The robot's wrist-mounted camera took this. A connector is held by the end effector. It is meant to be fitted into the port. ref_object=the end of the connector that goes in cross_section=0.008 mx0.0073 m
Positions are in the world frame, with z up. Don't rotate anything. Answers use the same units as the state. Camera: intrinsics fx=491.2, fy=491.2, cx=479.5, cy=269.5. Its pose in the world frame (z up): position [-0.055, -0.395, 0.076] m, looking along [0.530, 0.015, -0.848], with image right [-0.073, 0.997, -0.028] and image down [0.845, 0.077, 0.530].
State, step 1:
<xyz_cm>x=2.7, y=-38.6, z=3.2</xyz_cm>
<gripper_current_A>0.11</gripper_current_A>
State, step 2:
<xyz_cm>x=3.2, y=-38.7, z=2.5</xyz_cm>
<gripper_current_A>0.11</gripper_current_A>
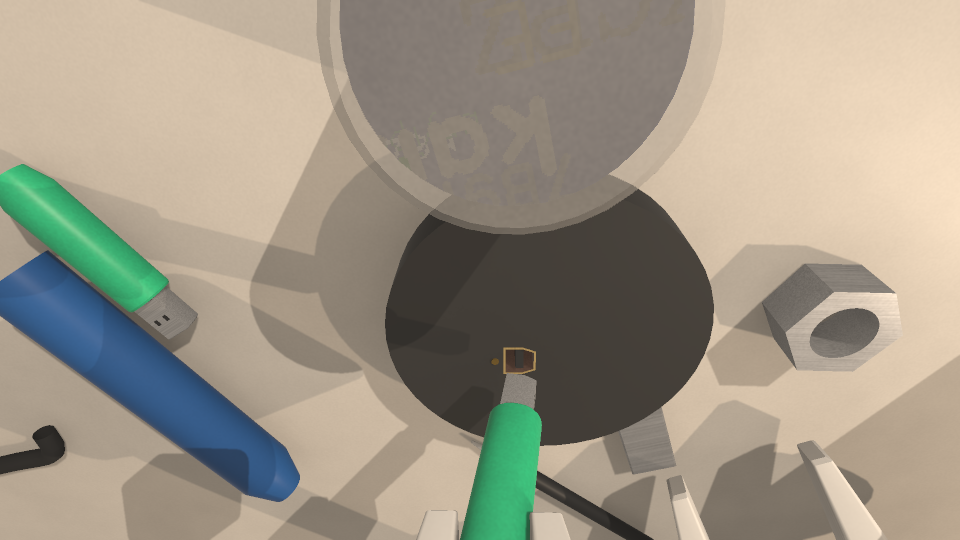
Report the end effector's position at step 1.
x=2.7, y=-38.6, z=3.2
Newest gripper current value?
0.11 A
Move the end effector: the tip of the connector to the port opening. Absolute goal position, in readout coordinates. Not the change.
x=3.4, y=-38.7, z=1.4
